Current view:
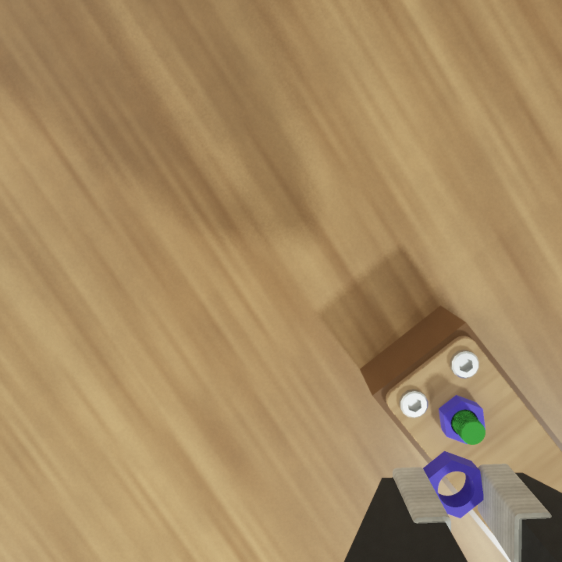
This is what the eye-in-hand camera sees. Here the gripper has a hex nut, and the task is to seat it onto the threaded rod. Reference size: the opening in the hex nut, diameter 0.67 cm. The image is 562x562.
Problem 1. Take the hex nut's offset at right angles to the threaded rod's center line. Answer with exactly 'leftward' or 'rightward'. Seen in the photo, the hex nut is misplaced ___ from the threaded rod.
leftward

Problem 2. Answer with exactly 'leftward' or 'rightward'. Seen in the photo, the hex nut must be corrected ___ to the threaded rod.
rightward

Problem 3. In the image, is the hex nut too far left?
Yes

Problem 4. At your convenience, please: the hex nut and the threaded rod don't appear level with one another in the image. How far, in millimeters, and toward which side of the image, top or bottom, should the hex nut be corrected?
Toward the bottom, 1 mm
